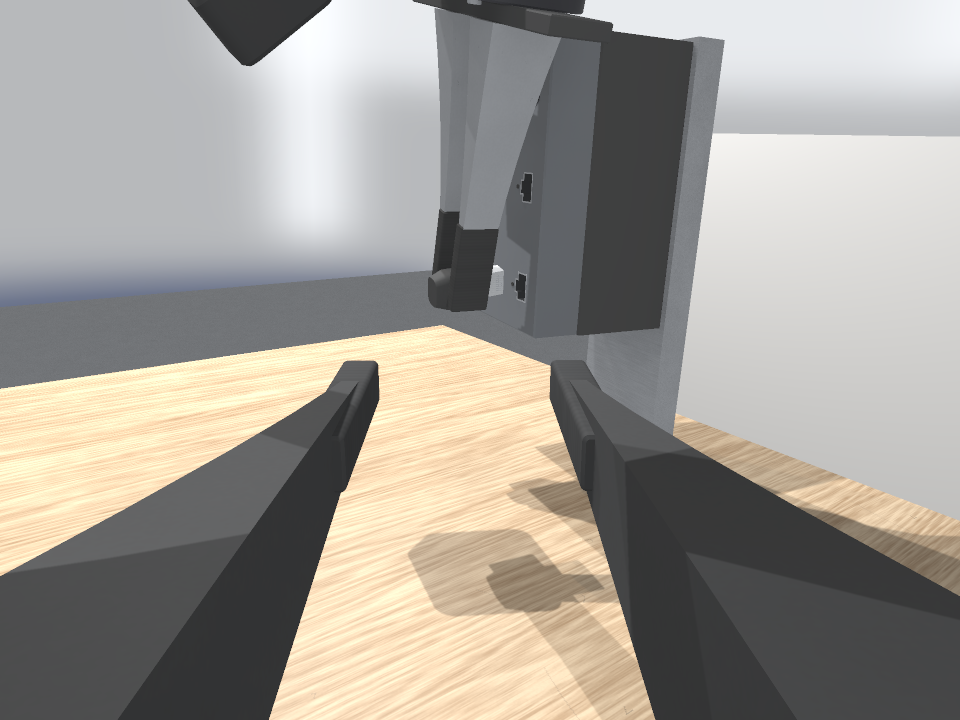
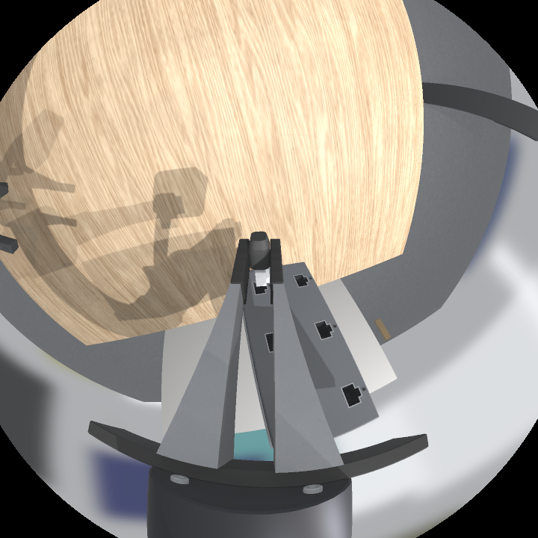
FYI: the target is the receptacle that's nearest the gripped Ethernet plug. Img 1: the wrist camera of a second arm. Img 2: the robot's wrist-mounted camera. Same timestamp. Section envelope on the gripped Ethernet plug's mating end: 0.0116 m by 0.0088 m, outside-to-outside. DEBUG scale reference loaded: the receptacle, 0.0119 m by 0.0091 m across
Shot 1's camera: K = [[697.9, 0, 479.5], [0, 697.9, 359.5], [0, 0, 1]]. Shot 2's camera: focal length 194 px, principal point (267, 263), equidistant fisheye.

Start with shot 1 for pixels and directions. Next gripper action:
Swing the gripped Ethernet plug's tail end 7 deg toward the top of the picture, pivoting on its tip. Roll it 13 deg counterclockwise, as seen from its tail end. Shift the gripped Ethernet plug 4.1 mm toward the bottom of the picture and 0.6 mm to the near side. Then push it straight in.
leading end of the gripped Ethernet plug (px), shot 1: (500, 279)
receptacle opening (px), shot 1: (521, 287)
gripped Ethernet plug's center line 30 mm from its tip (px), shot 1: (440, 290)
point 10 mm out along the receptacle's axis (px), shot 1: (502, 288)
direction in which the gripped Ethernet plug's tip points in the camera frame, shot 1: [0.89, -0.21, 0.39]
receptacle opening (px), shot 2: (259, 287)
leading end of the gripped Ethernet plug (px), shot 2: (261, 281)
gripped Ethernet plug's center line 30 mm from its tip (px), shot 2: (258, 241)
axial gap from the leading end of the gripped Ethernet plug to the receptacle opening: 10.6 mm
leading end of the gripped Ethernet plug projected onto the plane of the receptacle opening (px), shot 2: (262, 291)
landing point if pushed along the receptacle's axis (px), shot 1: (520, 278)
